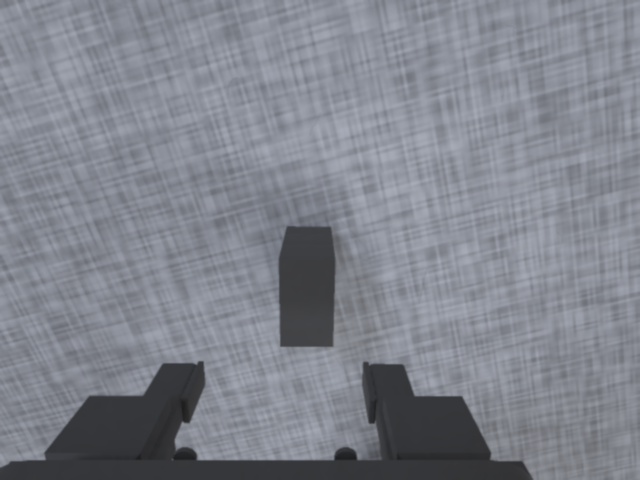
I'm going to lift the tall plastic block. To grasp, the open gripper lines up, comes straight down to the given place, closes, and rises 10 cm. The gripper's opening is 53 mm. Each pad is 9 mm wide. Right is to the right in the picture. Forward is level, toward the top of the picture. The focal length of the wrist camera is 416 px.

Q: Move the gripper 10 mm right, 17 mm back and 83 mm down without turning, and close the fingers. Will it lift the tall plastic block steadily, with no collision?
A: Yes
